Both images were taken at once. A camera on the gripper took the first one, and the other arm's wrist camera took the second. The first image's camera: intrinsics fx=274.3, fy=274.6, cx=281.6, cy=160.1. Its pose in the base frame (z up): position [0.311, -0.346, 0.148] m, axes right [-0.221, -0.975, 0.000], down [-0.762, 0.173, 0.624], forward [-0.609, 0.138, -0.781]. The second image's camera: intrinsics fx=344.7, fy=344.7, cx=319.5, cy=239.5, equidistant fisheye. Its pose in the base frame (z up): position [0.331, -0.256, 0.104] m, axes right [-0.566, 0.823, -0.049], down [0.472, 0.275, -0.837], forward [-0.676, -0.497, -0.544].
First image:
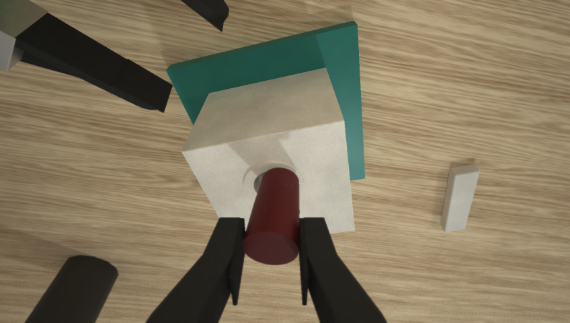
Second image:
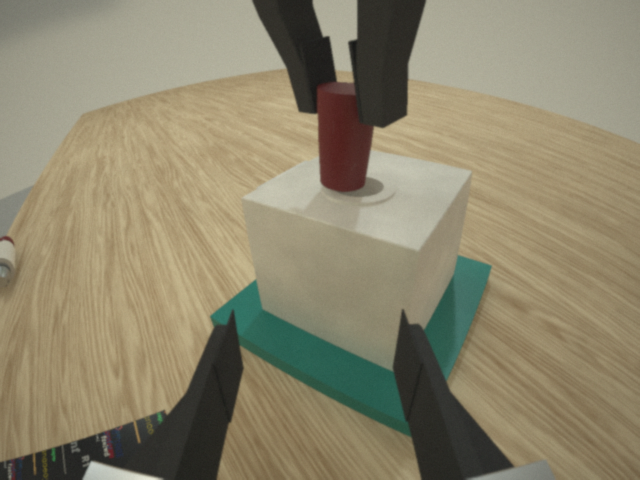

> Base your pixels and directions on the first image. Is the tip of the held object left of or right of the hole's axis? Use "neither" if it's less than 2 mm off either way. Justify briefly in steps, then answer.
Leading end at (280, 181), hole at (273, 185)
Gap along the axis ≈ 3.1 mm
Pushed straight in, it lands at (280, 177)
Its miss has a component of 6.5 px right
Scale that way ≈ 1.95 px/mm
Offset = 6.5 / 1.95 = 3.3 mm
So: Right
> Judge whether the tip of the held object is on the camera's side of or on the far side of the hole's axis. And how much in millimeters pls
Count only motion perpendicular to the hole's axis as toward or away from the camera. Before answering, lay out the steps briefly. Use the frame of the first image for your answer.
The first image: leading end at (280, 181), hole at (273, 185)
The second image: leading end at (342, 180), hole at (358, 185)
Let g be the gap along the axis, d the offset away from the first image's camera, and s the offset to the right in the first image
s ≈ 3.4 mm
In the first image it looks -2.1 mm out along the axis: 0.69 g + 0.72 d - 0.01 s = -2.1
In the second image it looks -6.5 mm across the axis (right is positive): 0.68 d - 0.73 s = -6.5
Solving: g = 3.2 mm, d = -5.9 mm
So: Camera's side, 5.9 mm
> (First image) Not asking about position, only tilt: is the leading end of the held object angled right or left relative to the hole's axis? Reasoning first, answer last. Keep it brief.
Leading end at (280, 181)
30 mm back along its center line: (272, 231)
If it were straight, that would be at (280, 231)
The difference has a component of 7.4 px left
At about 2.43 px/mm, that's 7.4 / 2.43 = 3.0 mm
Its back end leans asin(3.0 / 30) = 6° that way, so its leading end points right
So: Right
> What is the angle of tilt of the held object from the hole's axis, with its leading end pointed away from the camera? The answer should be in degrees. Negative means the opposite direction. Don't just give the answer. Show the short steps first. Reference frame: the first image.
Leading end at (280, 181)
30 mm back along its center line: (272, 231)
If it were straight, that would be at (280, 231)
The difference has a component of 0.2 px away from the camera
At about 1.51 px/mm, that's 0.2 / 1.51 = 0.1 mm
Its back end leans asin(0.1 / 30) = 0° that way
So: 0
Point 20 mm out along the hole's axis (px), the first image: (272, 216)
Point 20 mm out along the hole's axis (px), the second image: (358, 139)
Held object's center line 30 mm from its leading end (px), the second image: (346, 109)
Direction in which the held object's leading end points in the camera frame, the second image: [-0.02, 0.80, 0.61]
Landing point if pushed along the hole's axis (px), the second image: (342, 187)
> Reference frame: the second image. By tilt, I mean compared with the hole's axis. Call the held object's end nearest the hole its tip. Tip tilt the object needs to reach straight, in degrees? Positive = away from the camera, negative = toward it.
-4°
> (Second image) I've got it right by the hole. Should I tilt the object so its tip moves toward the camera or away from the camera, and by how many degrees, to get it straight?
Tip toward the camera, 4°
